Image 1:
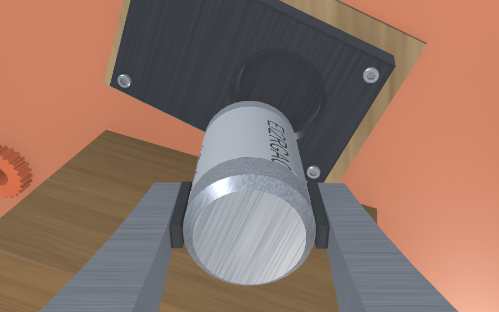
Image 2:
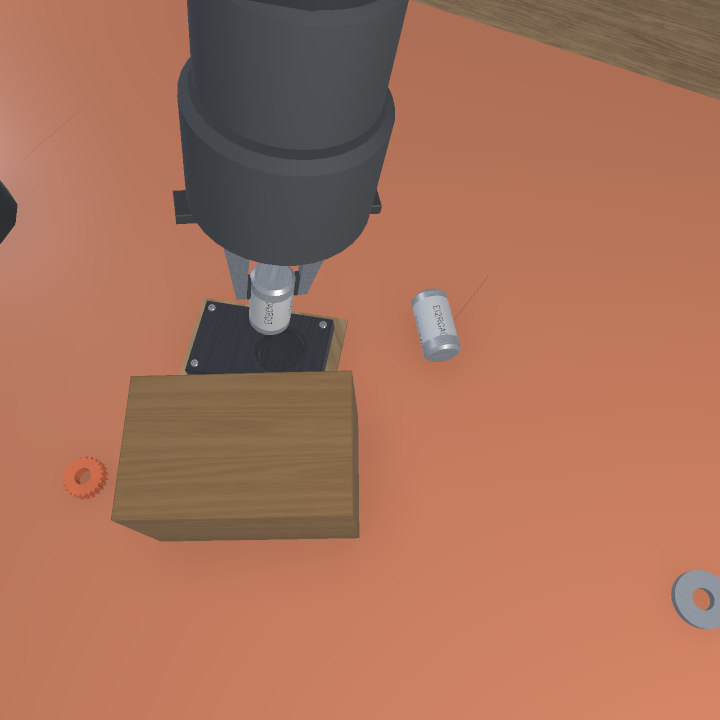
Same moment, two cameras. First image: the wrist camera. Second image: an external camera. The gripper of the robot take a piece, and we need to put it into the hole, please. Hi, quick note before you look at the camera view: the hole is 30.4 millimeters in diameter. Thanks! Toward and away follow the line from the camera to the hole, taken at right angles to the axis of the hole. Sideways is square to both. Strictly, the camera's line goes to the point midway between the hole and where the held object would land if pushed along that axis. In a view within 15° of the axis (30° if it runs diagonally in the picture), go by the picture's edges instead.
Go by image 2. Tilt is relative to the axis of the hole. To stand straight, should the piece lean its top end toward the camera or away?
toward

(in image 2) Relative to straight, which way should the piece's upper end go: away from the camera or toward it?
Its upper end should go toward the camera.

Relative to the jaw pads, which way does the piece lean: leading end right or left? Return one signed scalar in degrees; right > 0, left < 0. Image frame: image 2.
0

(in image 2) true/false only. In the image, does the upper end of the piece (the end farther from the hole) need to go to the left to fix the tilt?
true

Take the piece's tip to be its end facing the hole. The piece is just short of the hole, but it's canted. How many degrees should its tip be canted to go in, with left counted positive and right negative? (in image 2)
-13°

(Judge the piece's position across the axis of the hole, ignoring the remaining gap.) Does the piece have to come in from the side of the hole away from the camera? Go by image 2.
Yes

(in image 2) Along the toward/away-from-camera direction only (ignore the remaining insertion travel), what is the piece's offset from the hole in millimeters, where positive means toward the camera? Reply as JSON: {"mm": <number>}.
{"mm": -2.0}
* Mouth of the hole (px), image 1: [276, 97]
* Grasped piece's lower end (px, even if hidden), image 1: [249, 141]
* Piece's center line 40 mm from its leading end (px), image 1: [249, 226]
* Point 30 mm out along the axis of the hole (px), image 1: [258, 134]
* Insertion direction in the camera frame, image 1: [0.23, -0.47, 0.85]
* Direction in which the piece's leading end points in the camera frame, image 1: [0.00, -0.42, 0.91]
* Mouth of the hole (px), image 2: [280, 348]
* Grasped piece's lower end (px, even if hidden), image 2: [269, 319]
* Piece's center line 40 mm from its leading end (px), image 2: [272, 279]
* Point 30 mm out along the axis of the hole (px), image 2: [273, 328]
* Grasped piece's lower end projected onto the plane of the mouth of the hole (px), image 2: [279, 346]
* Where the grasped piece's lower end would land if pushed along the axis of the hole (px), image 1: [275, 92]

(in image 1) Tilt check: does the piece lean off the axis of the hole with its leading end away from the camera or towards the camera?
Away

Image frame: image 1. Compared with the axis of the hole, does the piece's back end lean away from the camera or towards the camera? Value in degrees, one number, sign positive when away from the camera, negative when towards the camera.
-9
